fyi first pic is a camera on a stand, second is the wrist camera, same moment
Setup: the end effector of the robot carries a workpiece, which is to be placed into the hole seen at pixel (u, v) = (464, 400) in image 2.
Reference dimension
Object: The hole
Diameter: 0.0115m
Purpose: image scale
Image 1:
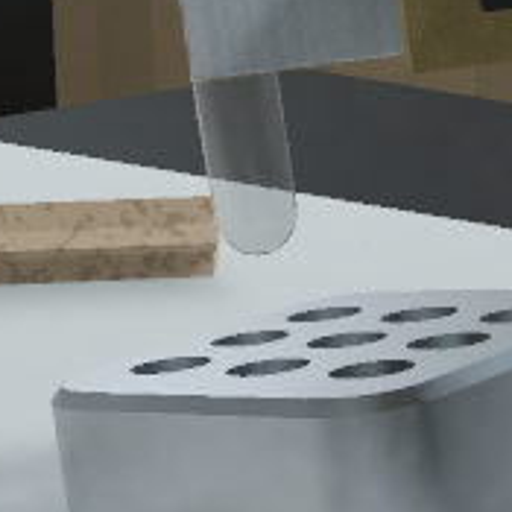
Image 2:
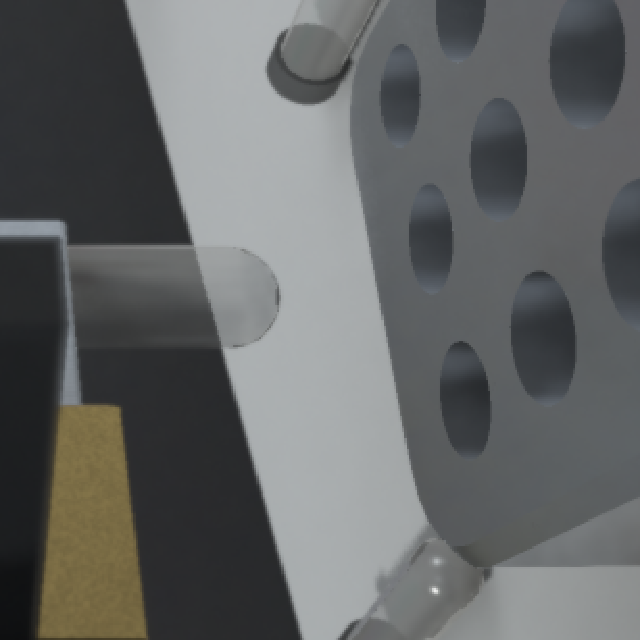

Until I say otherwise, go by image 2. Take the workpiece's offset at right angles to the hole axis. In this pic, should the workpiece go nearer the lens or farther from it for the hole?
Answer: Nearer
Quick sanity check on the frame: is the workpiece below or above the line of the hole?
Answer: Above
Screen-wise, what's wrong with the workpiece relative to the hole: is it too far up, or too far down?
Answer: It's too far up on the screen.
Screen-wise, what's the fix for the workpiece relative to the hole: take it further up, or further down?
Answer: Take it further down on the screen.
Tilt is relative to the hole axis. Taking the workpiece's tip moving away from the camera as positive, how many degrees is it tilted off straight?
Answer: -2°
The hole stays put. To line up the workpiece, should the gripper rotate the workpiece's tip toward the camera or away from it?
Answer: Rotate the tip 2° away from the camera.
